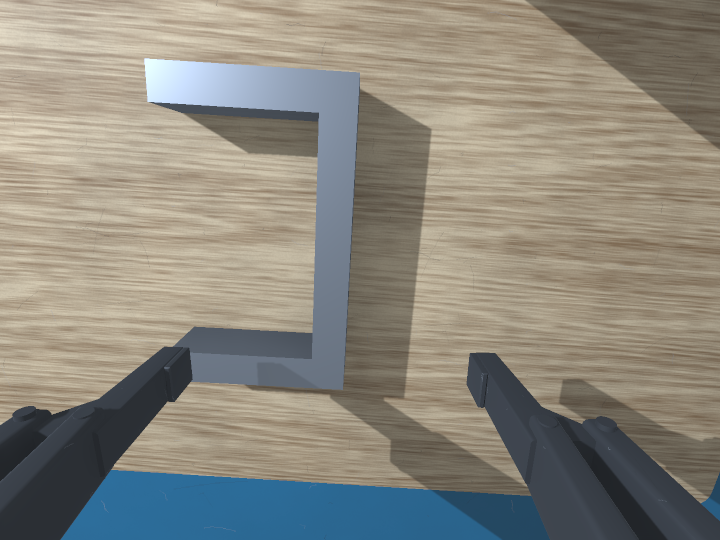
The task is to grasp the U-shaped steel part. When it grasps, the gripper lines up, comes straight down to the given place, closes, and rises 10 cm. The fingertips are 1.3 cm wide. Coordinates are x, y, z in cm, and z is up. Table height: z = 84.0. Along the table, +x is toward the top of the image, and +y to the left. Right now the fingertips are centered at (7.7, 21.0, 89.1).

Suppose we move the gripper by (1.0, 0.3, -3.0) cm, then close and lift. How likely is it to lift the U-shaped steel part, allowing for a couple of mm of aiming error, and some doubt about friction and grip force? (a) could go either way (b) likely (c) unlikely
a

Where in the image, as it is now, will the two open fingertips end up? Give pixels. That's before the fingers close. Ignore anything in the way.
(211, 308) and (442, 312)
